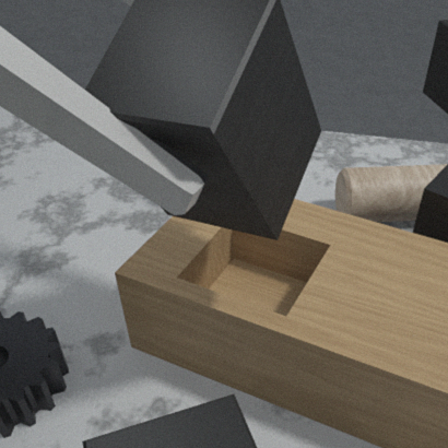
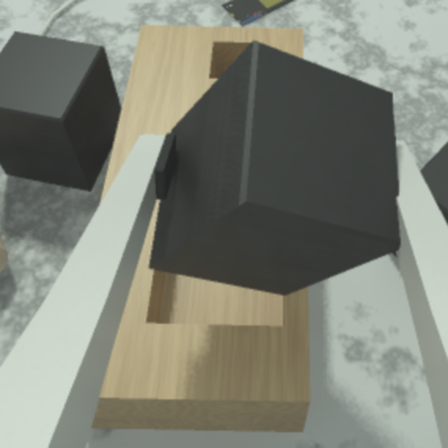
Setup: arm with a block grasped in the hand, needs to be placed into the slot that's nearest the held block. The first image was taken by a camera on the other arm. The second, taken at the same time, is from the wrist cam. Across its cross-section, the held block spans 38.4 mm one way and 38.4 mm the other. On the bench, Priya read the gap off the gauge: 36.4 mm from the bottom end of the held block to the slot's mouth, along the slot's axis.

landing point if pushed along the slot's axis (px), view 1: (245, 263)
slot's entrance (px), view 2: (220, 258)
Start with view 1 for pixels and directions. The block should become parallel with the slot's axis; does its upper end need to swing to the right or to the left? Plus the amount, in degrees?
19 degrees right
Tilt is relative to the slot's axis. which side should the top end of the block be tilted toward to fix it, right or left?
right
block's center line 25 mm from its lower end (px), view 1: (214, 123)
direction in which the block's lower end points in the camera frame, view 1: [0.26, 0.36, 0.89]
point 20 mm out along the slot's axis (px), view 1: (257, 215)
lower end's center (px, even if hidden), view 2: (225, 211)
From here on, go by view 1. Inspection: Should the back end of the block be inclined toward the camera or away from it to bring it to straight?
The back end should be inclined 24° away from the camera.
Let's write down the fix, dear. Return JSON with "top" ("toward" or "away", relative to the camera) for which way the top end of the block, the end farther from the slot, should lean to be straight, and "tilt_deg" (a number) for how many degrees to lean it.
{"top": "away", "tilt_deg": 24}
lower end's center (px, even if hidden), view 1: (244, 175)
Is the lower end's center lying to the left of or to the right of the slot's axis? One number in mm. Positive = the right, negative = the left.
-4.2
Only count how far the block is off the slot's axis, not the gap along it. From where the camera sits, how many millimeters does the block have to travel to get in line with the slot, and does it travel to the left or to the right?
4.2 mm, to the right
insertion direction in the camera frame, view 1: [-0.05, 0.72, 0.69]
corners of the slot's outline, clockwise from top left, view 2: (164, 199), (285, 202), (284, 326), (145, 323)
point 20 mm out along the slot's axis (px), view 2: (216, 229)
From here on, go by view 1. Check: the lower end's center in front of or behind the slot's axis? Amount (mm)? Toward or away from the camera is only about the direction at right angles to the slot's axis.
1.8 mm in front
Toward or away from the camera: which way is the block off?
Toward the camera
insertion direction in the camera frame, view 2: [-0.02, 0.66, 0.75]
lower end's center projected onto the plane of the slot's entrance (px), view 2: (230, 267)
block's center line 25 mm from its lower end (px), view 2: (270, 180)
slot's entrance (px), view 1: (256, 260)
